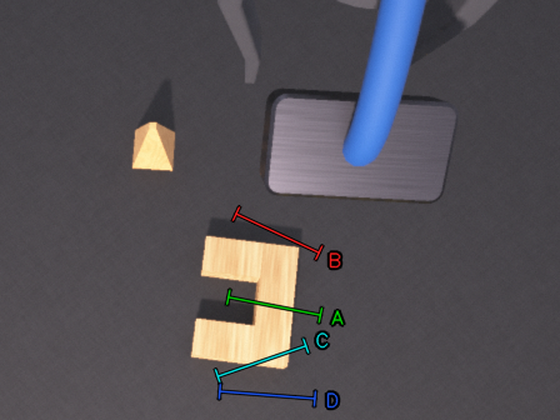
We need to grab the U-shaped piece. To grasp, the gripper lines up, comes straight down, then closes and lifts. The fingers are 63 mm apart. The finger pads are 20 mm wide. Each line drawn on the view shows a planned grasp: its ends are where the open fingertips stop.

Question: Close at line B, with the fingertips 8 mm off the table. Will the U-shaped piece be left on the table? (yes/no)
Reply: yes
